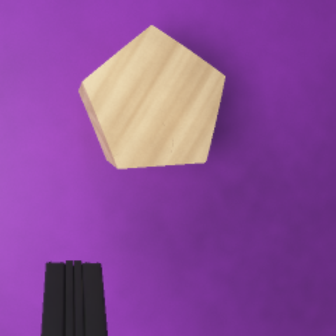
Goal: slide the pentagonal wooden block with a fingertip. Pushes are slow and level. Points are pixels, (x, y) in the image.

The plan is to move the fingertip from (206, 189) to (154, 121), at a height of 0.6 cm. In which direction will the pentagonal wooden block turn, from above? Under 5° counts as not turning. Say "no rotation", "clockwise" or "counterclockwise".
no rotation
